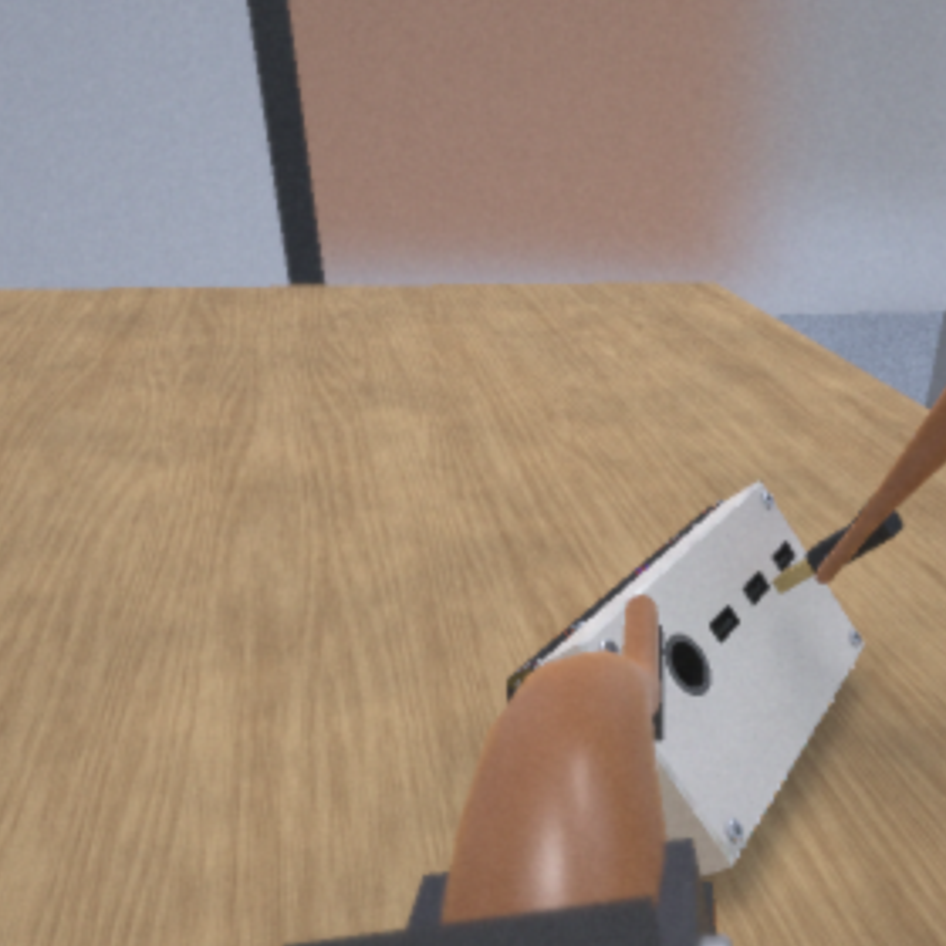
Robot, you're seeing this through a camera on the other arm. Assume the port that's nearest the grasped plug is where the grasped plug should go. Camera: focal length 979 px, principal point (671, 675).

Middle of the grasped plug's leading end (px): (782, 582)
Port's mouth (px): (756, 587)
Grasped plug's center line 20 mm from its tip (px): (843, 546)
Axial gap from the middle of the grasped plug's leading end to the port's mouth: 5.0 mm
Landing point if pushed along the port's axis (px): (768, 589)
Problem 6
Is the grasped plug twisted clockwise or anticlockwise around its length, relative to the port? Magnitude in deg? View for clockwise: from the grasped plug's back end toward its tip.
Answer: Can't tell exactly from this view: probably between 33 degrees clockwise and 2 degrees anticlockwise. I'd look again from closer, or from another side.
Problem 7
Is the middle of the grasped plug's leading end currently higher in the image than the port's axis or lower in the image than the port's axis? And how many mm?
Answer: Lower, 1.9 mm
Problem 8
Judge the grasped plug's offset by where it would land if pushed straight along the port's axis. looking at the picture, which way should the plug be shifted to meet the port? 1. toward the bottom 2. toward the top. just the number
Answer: 2
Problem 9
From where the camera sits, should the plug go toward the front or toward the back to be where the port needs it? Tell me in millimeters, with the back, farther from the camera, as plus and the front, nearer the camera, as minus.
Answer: -5.4 mm
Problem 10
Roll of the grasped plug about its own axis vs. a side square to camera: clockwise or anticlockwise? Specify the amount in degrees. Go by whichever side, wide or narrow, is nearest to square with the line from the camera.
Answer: Unclear from this view: somewhere between 6 degrees clockwise and 29 degrees anticlockwise. A closer look or another angle would help.
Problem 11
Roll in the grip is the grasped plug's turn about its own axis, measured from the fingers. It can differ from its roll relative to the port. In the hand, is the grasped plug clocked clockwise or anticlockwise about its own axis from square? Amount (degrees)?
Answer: Can't tell exactly from this view: somewhere between 28 degrees clockwise and 7 degrees anticlockwise. I'd look again from closer, or from another side.
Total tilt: 4 degrees
